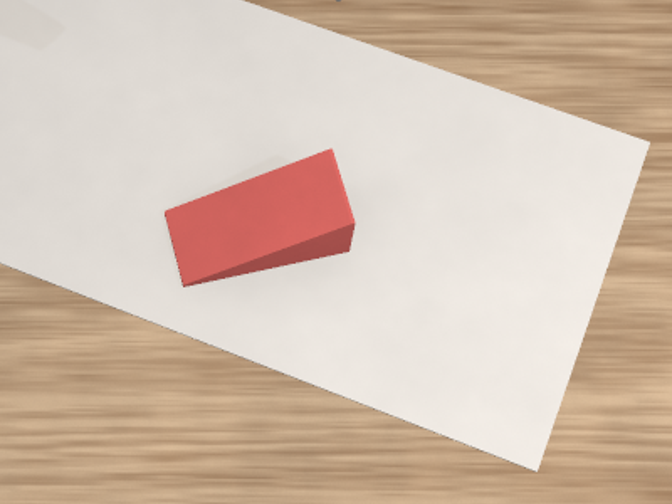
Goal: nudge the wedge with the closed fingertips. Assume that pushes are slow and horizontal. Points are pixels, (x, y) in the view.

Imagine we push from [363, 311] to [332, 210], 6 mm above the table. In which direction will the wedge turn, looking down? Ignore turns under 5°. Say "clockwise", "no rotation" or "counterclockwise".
counterclockwise
